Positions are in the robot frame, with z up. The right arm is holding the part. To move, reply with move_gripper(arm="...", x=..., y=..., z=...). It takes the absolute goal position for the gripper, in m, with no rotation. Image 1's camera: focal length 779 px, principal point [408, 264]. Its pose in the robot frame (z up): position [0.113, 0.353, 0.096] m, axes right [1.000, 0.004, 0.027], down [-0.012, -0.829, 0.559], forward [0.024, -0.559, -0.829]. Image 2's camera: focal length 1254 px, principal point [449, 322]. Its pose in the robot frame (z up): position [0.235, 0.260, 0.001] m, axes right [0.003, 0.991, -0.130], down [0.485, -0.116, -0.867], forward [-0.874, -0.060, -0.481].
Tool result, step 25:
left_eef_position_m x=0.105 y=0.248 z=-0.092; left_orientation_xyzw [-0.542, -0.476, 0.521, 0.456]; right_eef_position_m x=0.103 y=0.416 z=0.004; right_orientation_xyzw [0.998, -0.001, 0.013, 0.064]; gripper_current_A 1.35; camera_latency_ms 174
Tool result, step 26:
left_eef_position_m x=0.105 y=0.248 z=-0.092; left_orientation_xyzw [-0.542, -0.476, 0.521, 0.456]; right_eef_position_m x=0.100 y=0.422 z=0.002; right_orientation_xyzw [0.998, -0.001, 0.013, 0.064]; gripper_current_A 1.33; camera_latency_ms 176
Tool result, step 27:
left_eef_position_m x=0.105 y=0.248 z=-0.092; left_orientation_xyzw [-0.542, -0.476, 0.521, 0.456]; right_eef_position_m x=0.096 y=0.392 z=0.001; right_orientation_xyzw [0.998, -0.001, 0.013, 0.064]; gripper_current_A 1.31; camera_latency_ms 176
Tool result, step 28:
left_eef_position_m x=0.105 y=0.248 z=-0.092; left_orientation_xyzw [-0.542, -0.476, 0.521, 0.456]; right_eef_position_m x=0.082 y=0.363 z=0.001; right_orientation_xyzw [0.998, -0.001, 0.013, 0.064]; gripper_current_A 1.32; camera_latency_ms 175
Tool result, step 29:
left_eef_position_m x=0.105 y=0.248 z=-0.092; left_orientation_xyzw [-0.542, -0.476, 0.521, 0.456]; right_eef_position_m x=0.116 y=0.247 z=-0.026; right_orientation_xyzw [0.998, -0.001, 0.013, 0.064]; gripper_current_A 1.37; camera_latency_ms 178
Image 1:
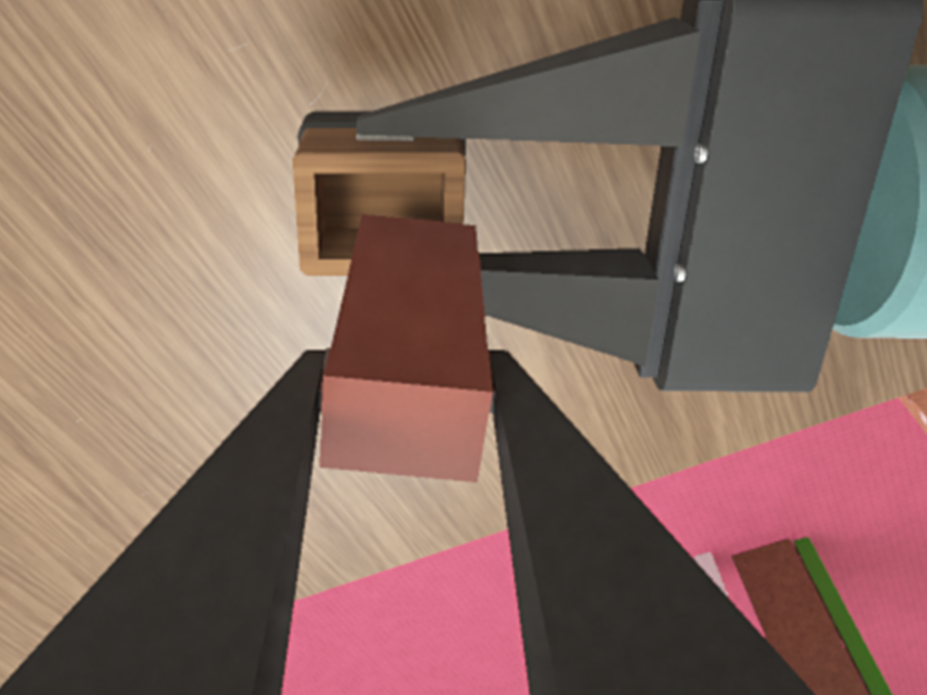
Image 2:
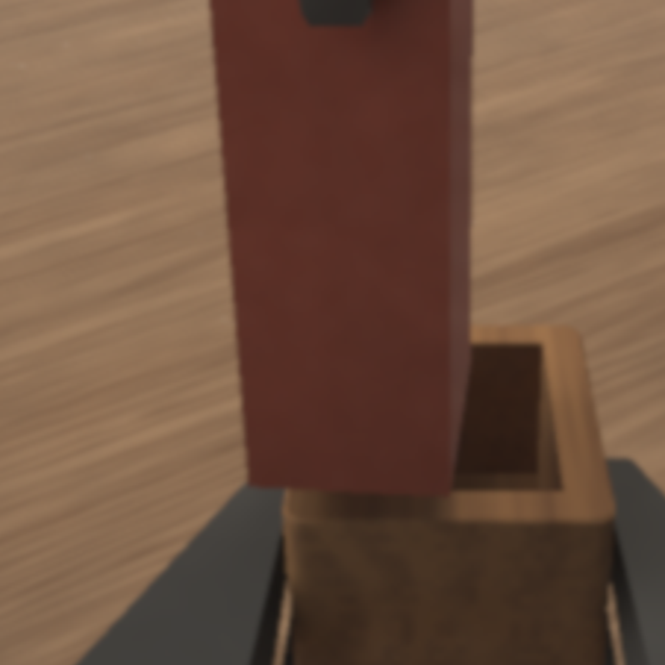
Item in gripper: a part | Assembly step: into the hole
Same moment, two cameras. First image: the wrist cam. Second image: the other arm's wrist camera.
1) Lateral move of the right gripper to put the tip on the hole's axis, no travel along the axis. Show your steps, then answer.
Now at x=0.116 y=0.247 z=-0.026
Move by x=-0.009 y=0.009 z=-0.001
x: 0.116 - 0.009 = 0.107
y: 0.247 + 0.009 = 0.256
z: -0.026 - 0.001 = -0.027
Final answer: move_gripper(arm="right", x=0.107, y=0.256, z=-0.027)
